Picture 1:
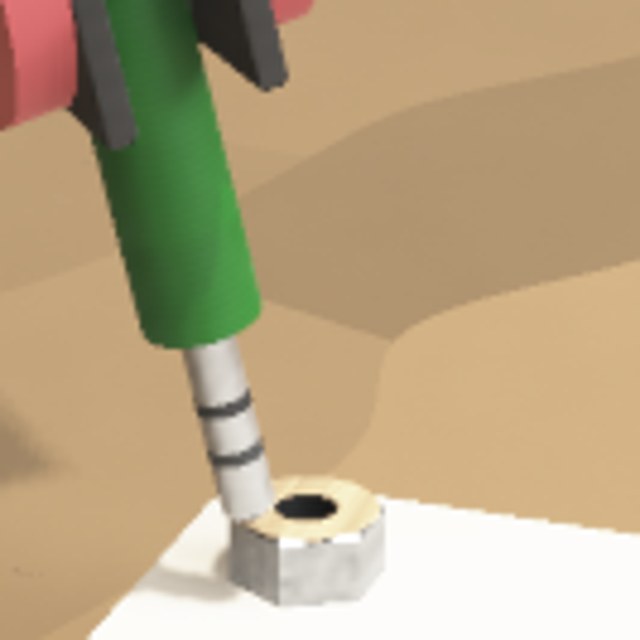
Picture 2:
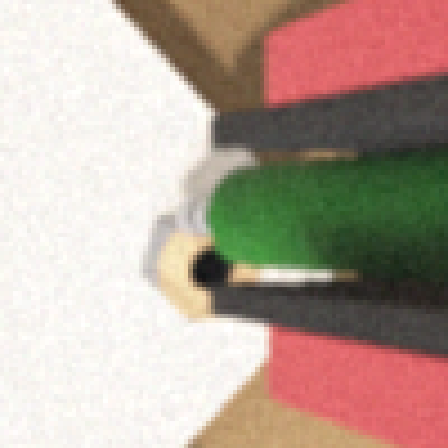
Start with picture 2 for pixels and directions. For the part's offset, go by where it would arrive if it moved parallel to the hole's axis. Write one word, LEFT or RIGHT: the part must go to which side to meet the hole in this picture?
RIGHT
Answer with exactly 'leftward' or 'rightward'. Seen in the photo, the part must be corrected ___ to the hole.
rightward
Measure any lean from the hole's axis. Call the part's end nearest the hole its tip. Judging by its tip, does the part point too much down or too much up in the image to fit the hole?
down
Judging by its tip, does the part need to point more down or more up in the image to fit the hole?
up
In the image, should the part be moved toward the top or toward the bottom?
Bottom
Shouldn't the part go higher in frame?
No
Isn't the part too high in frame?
Yes
